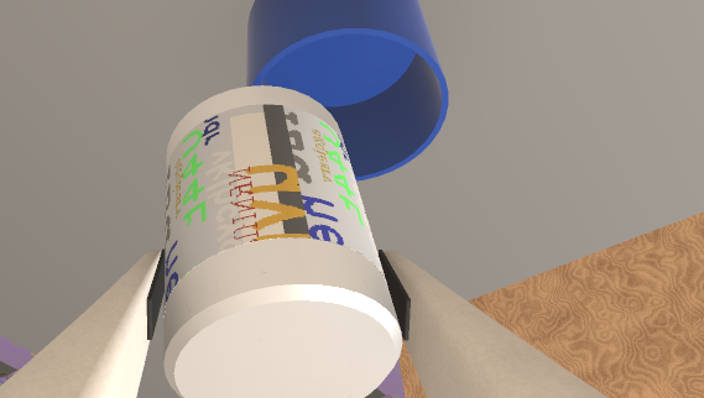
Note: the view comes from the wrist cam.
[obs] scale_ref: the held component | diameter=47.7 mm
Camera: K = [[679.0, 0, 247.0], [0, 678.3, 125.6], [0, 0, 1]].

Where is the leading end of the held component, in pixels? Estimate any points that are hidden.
(254, 152)

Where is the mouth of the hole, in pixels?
(346, 112)

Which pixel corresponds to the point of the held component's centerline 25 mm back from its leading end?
(264, 220)

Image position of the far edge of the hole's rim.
(346, 178)

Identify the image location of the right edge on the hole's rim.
(441, 105)

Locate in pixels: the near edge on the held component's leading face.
(246, 88)

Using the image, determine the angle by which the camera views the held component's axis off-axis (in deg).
41

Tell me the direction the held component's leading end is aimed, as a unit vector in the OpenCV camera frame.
[-0.08, -0.62, 0.78]

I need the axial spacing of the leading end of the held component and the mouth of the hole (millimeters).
2.4

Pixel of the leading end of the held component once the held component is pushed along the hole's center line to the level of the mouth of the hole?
(254, 146)

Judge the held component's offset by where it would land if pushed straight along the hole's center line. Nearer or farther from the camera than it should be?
farther

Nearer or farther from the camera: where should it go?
nearer

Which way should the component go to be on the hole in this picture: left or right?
right

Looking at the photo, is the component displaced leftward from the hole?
Yes

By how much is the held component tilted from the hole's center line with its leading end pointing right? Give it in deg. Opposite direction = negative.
-6

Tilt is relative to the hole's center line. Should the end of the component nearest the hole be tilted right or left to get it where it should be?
right

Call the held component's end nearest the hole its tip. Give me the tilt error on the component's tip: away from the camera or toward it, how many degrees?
Away from the camera, 2°

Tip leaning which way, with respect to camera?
Away from the camera.
